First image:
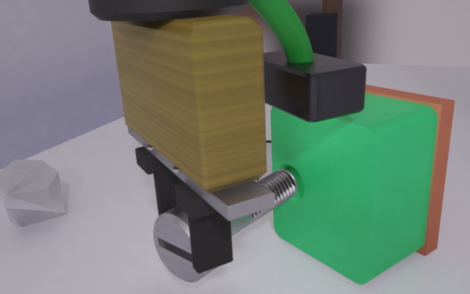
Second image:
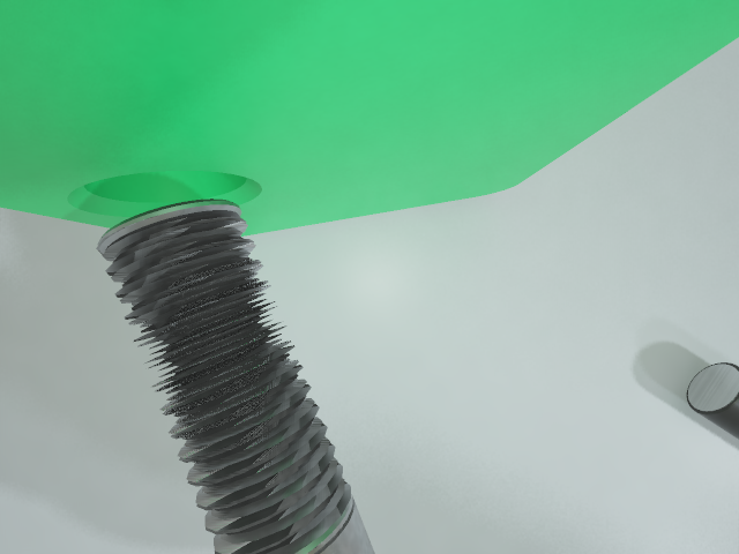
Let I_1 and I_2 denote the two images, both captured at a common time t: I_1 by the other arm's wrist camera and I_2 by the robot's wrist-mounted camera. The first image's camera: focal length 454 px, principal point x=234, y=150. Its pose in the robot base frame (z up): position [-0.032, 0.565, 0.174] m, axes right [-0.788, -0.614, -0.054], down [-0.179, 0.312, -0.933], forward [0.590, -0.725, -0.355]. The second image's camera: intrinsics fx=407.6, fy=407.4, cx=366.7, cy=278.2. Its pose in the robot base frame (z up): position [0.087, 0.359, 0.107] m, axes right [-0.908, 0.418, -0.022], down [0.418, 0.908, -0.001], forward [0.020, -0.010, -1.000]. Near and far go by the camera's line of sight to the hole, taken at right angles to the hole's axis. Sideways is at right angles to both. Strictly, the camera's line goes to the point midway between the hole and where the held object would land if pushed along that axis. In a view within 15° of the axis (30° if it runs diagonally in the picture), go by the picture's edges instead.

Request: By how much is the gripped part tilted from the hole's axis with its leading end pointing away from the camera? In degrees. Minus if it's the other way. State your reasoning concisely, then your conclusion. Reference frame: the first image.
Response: Leading end at x=285, y=182
50 mm back along its center line: x=233, y=214
If it were straight, that would be at x=222, y=208
The difference has a component of 7.3 px nearer to the camera
At about 0.86 px/mm, that's 7.3 / 0.86 = 8.5 mm
Its rear end leans asin(8.5 / 50) = 10° that way, so its leading end points further from the camera
Answer: 10
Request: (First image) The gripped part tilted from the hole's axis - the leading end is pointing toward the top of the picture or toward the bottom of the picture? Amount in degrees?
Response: Up, 7°
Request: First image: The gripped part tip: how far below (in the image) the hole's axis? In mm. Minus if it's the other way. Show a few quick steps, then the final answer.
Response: Leading end at x=285, y=182, hole at x=290, y=183
Gap along the axis ≈ 4.2 mm
Pushed straight in, it lands at x=290, y=181
Its miss has a component of 2.1 px toward the top of the picture
Scale that way ≈ 1.55 px/mm
Offset = 2.1 / 1.55 = 1.4 mm
Answer: -1.4
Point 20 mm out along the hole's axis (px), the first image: x=266, y=192
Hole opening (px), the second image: x=173, y=197
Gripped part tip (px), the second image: x=173, y=224
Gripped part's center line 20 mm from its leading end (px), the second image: x=223, y=355
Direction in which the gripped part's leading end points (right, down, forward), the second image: [-0.36, -0.93, 0.00]
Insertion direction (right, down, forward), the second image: [-0.16, -0.99, 0.00]
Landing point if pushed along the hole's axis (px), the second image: x=168, y=195
